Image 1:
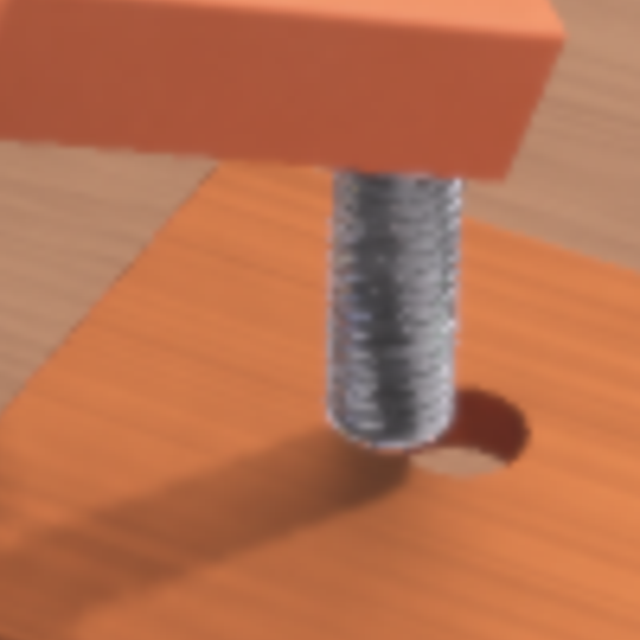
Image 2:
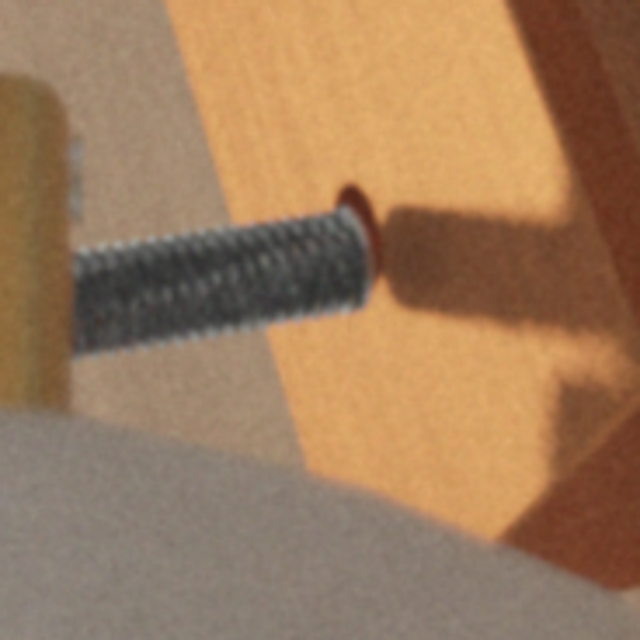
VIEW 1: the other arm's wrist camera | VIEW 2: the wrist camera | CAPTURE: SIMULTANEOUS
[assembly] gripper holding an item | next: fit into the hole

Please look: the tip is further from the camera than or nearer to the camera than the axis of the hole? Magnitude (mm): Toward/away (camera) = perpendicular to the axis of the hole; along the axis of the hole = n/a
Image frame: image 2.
Nearer, 5 mm
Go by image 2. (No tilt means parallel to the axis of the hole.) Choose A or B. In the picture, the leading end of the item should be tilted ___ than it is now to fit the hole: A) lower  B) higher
A
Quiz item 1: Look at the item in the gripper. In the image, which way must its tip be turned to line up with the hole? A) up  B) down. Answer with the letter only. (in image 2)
B
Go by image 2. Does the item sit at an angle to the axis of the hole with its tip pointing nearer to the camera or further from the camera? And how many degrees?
Nearer, 1 degree
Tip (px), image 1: x=388, y=415
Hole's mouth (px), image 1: x=459, y=430
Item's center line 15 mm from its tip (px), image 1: x=396, y=212
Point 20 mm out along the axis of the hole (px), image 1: x=479, y=169
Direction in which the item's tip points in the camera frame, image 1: [0.00, 0.73, 0.68]
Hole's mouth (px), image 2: x=356, y=240
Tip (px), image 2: x=353, y=260
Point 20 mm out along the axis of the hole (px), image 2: x=101, y=268
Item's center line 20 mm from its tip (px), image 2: x=91, y=302
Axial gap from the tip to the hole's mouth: 3 mm
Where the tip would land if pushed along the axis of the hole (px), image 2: x=386, y=256
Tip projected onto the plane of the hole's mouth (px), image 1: x=386, y=447
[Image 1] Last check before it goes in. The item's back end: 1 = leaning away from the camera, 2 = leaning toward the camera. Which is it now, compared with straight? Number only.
1
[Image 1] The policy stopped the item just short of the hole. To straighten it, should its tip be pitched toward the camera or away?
Its tip should be pitched away from the camera.
